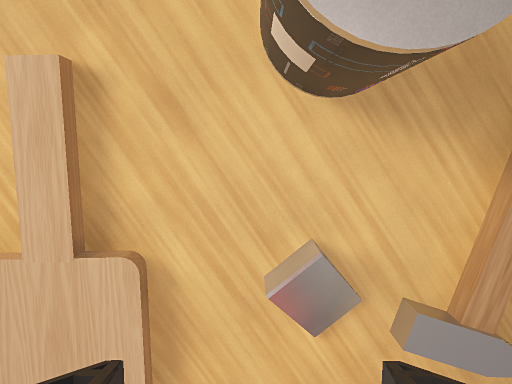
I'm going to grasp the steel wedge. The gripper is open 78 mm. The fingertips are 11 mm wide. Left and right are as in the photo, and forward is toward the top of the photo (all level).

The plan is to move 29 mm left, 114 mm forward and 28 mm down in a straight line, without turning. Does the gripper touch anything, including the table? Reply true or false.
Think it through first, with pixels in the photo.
Path of the gripper's tip: (253, 377) to (167, 13)
Height above the table: 99 mm to 72 mm
After 88 mm, a finger hits the can at (408, 49).
Answer: true
